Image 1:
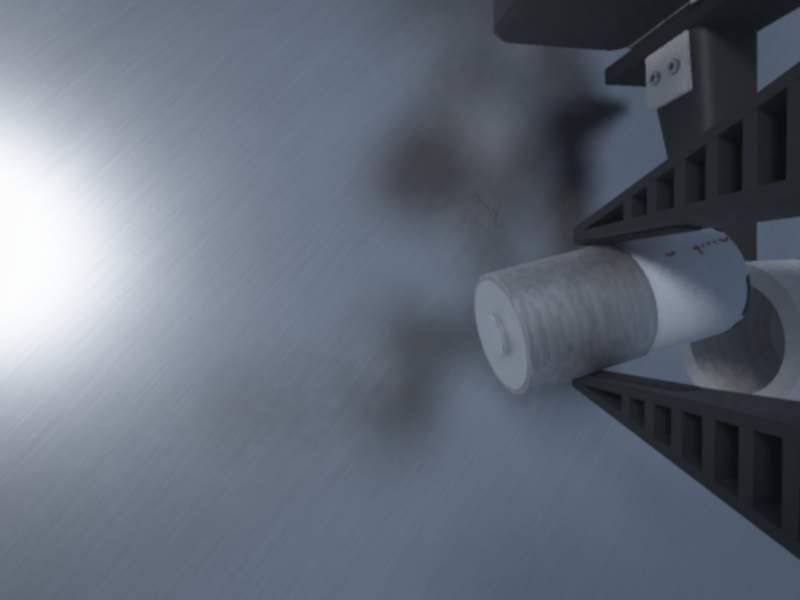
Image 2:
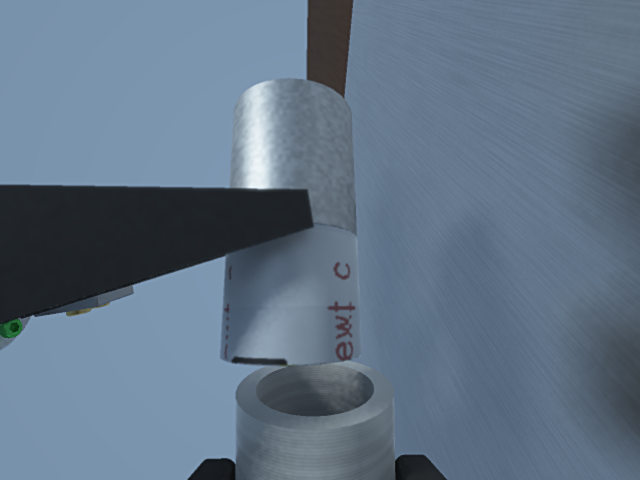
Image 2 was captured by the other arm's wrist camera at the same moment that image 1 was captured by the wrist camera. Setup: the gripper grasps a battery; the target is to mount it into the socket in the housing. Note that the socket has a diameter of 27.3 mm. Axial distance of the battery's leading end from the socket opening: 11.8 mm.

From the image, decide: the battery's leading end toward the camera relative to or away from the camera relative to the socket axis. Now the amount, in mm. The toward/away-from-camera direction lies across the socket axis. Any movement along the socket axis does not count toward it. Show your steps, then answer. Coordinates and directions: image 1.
Image 1: tip at [700, 277], socket at [731, 337]
Image 2: tip at [292, 355], socket at [315, 384]
Let g be the gap along the axis, d the offset away from image 1's camera, and s the offset downward in image 1
s ≈ -14.3 mm
In image 1 it looks 4.3 mm out along the axis: 0.72 g + 0.69 d + 0.05 s = 4.3
In image 2 it looks -4.2 mm across the axis (right is positive): 1.0 d - 0.06 s = -4.2
Solving: g = 11.8 mm, d = -5.1 mm
=> Toward, 5.1 mm

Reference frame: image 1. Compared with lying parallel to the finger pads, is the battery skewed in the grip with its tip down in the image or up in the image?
Up

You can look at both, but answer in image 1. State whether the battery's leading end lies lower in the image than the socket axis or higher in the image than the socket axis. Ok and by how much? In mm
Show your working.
Tip at [700, 277], socket at [731, 337]
Gap along the axis ≈ 11.8 mm
Pushed straight in, it lands at [744, 275]
Its miss has a component of 61.0 px up in the image
Scale that way ≈ 4.26 px/mm
Offset = 61.0 / 4.26 = 14.3 mm
=> Higher, 14.3 mm

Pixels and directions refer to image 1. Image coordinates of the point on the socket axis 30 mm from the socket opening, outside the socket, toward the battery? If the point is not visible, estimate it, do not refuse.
[619, 345]

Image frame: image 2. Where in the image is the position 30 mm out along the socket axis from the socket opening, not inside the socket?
[314, 256]

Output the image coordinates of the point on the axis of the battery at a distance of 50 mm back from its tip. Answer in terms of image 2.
[293, 119]

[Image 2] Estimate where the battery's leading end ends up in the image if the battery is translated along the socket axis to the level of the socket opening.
[292, 419]

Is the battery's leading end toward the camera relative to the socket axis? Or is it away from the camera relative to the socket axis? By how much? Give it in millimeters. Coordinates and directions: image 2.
Toward, 14.5 mm

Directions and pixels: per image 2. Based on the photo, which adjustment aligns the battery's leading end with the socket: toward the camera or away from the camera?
Away
